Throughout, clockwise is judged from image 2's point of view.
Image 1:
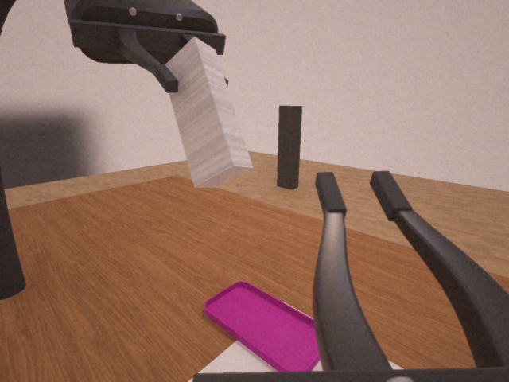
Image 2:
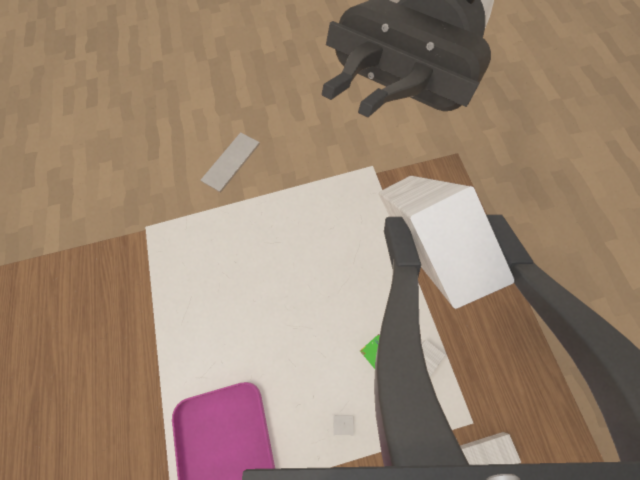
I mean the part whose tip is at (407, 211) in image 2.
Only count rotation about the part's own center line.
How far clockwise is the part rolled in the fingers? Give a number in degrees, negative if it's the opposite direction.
-27
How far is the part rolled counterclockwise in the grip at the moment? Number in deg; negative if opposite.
27
